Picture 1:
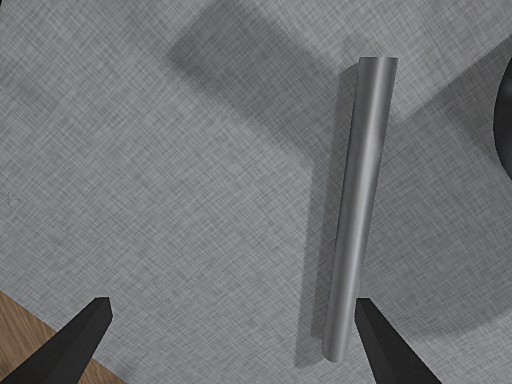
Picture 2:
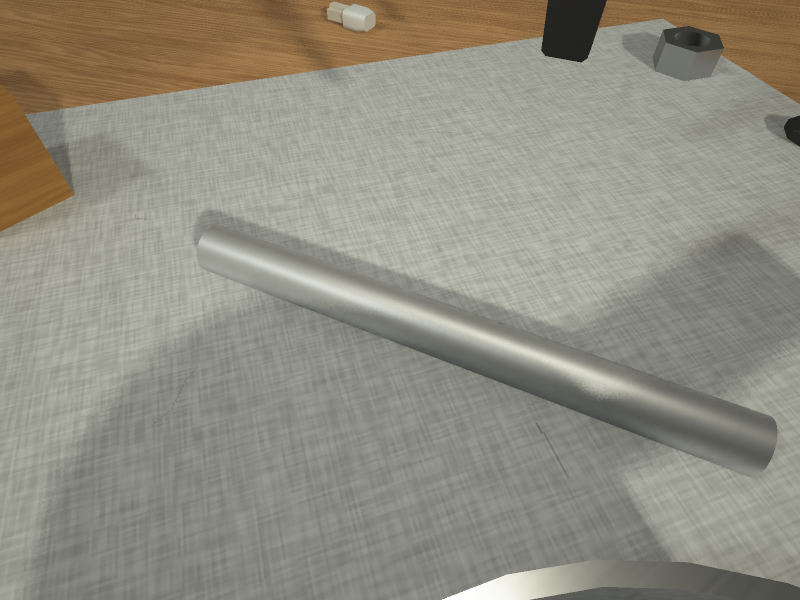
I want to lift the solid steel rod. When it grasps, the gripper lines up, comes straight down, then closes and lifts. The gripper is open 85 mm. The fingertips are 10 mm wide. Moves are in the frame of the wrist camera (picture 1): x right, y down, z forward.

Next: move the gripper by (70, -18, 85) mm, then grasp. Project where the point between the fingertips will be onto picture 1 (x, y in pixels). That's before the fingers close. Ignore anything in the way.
(357, 228)

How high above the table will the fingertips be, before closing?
9 mm

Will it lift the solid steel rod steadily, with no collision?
Yes

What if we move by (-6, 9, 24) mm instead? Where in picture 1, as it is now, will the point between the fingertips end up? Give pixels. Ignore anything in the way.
(222, 308)

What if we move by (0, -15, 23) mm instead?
(237, 252)
